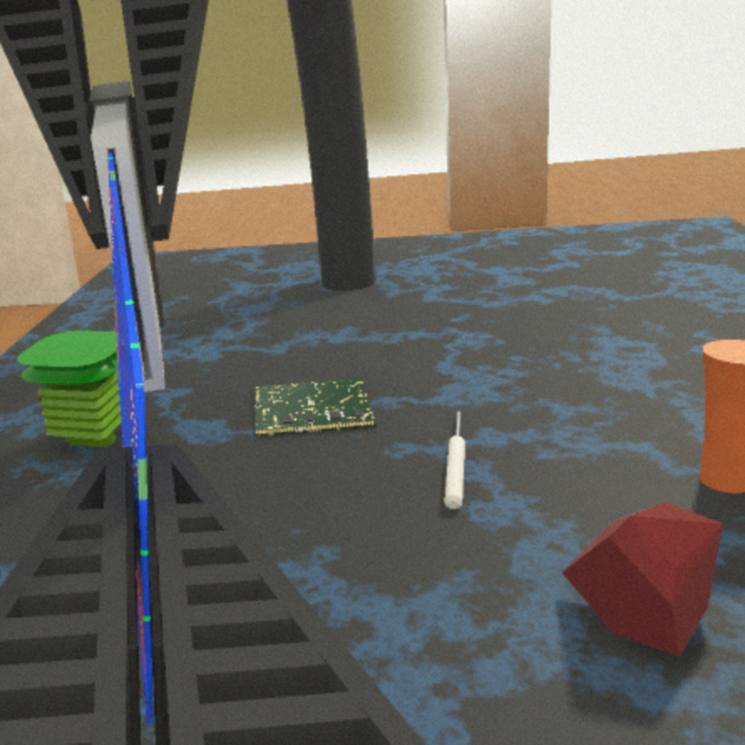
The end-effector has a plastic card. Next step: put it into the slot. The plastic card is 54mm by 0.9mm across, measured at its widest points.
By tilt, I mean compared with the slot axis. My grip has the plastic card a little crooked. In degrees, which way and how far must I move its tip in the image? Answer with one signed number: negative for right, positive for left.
-2.9°
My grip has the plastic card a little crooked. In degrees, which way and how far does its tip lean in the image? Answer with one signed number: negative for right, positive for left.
2.9°
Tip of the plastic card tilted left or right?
Left
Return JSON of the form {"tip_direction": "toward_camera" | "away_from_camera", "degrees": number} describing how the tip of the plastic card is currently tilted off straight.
{"tip_direction": "toward_camera", "degrees": 2.8}
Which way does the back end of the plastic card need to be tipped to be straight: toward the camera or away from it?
The back end needs to be tipped toward the camera.
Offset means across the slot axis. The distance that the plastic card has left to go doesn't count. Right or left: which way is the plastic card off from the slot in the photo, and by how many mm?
Left, 3 mm
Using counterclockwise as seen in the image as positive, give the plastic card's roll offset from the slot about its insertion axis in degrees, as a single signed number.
-6.8
